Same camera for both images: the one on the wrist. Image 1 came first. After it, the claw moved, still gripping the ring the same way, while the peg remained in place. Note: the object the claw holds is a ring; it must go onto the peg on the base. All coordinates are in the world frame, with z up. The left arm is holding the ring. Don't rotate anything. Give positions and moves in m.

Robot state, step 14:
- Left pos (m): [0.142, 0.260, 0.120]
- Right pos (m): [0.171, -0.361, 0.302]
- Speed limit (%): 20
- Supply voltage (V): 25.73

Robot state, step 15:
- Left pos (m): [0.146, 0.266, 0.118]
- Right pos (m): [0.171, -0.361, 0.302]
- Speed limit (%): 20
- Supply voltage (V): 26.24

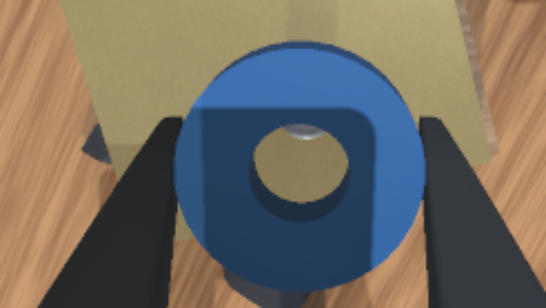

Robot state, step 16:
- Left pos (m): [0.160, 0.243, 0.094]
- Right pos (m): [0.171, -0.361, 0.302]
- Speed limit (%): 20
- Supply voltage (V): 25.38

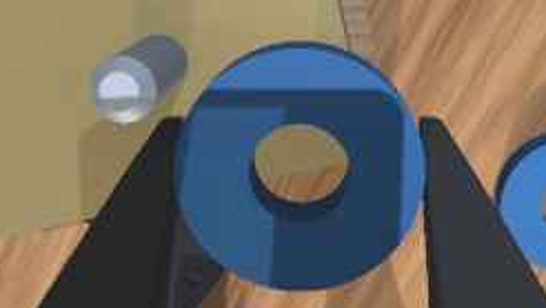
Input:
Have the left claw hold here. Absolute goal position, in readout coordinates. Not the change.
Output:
[0.160, 0.243, 0.094]
